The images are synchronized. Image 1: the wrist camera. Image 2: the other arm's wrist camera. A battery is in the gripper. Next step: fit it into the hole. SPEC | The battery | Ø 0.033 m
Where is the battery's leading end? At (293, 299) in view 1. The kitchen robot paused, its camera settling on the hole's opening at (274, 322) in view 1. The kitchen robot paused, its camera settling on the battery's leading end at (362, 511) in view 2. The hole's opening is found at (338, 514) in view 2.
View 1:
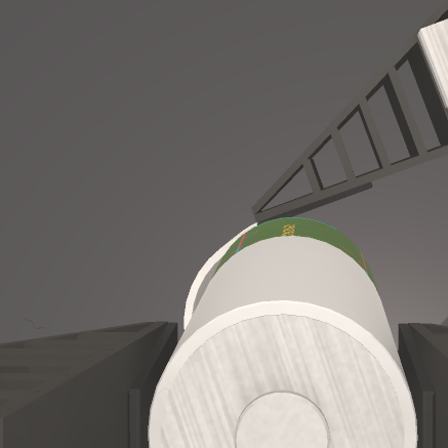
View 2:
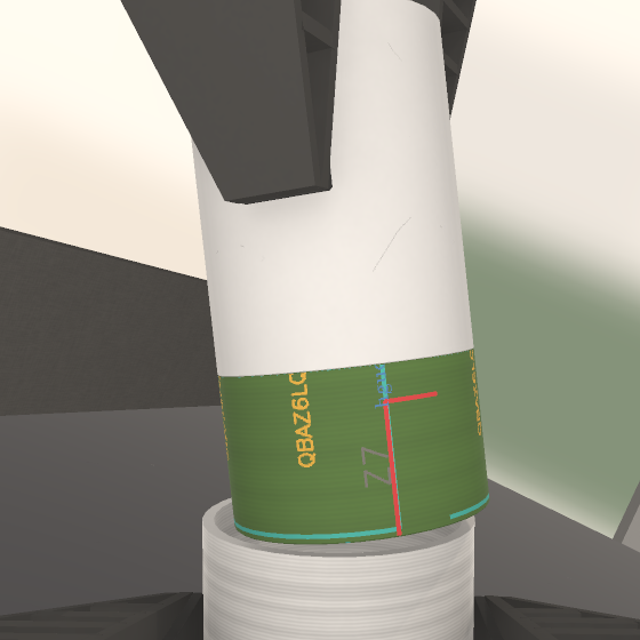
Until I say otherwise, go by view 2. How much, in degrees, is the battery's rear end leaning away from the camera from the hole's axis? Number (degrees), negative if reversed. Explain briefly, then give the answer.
If it were straight, the battery would be seen about 75° from end-on
It's seen about 78° from end-on
Its rear end leans 78 - 75 = 3° farther from the camera, so its leading end points closer to the camera
=> 3
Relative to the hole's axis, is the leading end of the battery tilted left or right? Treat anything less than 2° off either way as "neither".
Right
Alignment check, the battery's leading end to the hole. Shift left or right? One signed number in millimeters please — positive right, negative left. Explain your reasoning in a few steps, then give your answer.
Leading end at (362, 511), hole at (338, 514)
Gap along the axis ≈ 1.9 mm
Pushed straight in, it lands at (362, 525)
Its miss has a component of 23.4 px right
Scale that way ≈ 7.51 px/mm
Offset = 23.4 / 7.51 = 3.1 mm
=> -3.1
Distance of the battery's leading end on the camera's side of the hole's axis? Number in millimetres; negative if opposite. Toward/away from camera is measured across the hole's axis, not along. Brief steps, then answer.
Leading end at (362, 511), hole at (338, 514)
Gap along the axis ≈ 1.9 mm
Pushed straight in, it lands at (362, 525)
Its miss has a component of 10.9 px closer to the camera
Scale that way ≈ 2.05 px/mm
Offset = 10.9 / 2.05 = 5.3 mm
=> 5.3
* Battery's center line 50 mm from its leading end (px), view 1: (285, 400)
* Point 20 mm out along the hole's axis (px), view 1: (269, 343)
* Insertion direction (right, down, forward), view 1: [0.02, 0.11, 0.99]
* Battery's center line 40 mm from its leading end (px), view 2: (328, 204)
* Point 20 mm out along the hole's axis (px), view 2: (338, 368)
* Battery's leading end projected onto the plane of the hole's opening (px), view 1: (293, 297)
